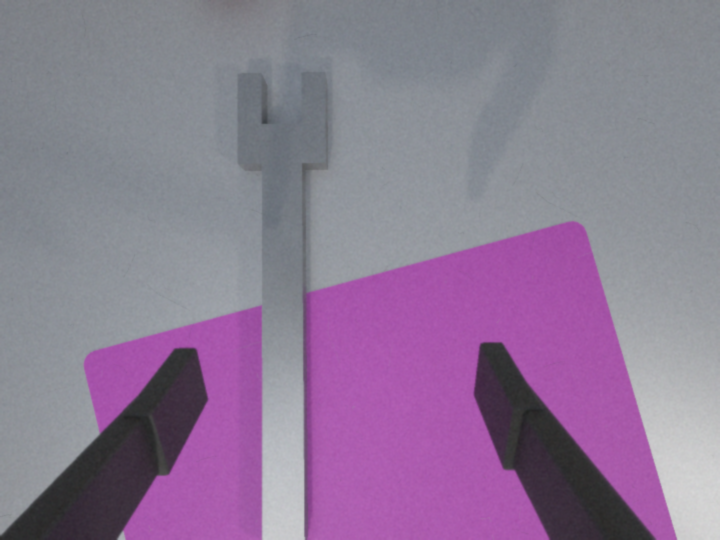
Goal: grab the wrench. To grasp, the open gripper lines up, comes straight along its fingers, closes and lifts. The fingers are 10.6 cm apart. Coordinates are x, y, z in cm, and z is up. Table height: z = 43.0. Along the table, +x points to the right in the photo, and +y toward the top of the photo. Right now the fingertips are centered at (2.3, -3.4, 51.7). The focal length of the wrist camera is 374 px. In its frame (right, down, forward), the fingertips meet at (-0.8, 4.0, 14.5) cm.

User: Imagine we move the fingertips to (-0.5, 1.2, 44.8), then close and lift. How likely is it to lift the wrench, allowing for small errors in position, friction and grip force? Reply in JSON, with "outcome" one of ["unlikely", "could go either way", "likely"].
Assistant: {"outcome": "could go either way"}

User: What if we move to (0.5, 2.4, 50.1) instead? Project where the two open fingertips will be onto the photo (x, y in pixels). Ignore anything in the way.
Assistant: (181, 231) and (423, 226)

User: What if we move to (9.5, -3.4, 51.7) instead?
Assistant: (389, 375) and (664, 370)

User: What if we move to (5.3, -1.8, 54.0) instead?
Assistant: (265, 341) and (590, 335)

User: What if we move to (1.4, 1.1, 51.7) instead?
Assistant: (182, 259) and (452, 254)

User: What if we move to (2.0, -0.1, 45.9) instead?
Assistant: (244, 287) and (438, 283)

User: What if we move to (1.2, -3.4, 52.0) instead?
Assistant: (171, 376) and (450, 371)

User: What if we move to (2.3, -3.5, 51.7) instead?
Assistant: (203, 376) and (475, 372)

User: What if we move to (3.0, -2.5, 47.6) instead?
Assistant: (254, 336) and (466, 332)
